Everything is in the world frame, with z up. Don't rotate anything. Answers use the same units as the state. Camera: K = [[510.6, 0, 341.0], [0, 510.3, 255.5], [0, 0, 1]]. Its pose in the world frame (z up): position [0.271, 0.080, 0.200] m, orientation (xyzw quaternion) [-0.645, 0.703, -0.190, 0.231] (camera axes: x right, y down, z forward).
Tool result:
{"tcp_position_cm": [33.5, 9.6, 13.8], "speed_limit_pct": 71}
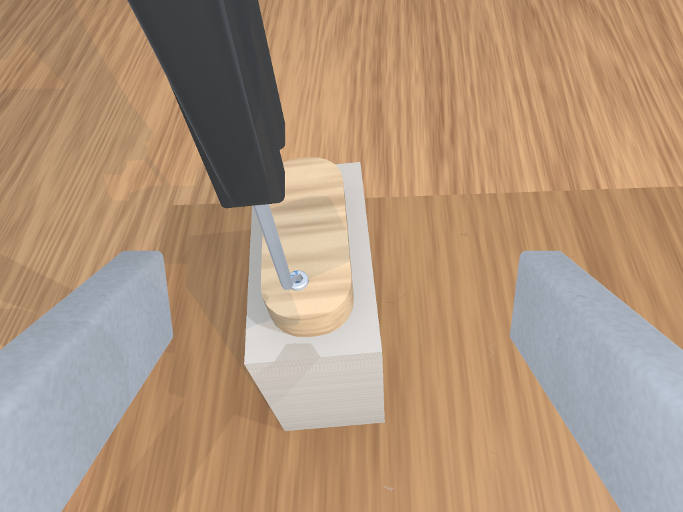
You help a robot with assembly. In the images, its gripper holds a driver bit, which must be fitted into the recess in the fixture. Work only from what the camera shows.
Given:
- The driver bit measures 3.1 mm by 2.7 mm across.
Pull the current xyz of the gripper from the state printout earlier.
[33.5, 9.6, 13.8]
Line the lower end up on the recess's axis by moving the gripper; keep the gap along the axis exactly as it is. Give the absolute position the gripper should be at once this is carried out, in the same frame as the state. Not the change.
[34.3, 9.5, 13.8]
